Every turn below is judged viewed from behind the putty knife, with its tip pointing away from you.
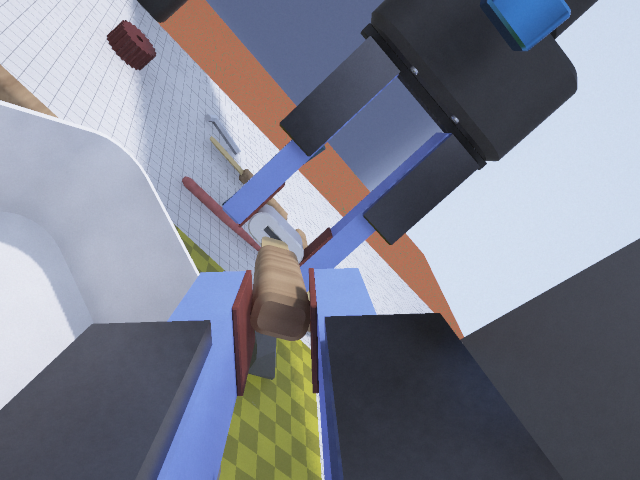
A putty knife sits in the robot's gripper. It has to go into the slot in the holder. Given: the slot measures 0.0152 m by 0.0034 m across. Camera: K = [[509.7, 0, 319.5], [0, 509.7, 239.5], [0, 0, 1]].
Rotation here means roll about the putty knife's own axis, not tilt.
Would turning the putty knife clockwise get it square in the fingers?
no
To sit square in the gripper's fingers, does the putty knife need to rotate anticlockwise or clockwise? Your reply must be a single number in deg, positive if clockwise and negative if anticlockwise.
-19
